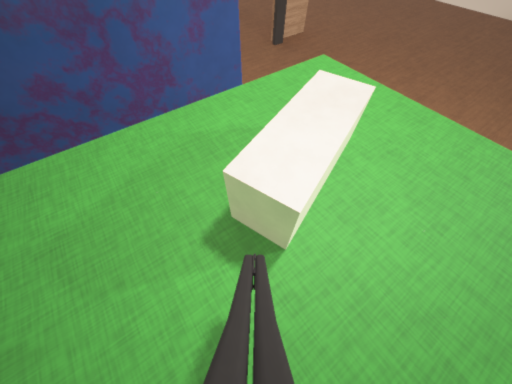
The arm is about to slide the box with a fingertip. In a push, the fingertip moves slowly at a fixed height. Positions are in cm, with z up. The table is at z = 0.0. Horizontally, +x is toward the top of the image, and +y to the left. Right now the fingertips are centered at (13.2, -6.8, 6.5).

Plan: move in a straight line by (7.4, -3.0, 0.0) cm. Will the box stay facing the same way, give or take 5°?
Yes.

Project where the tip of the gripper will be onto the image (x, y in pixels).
(294, 162)

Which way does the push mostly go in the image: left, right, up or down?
up

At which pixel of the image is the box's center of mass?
(304, 150)

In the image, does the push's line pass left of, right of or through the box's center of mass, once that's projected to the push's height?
Through it

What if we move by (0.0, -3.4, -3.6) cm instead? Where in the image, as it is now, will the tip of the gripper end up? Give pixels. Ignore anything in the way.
(303, 275)

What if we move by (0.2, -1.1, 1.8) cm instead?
(277, 247)
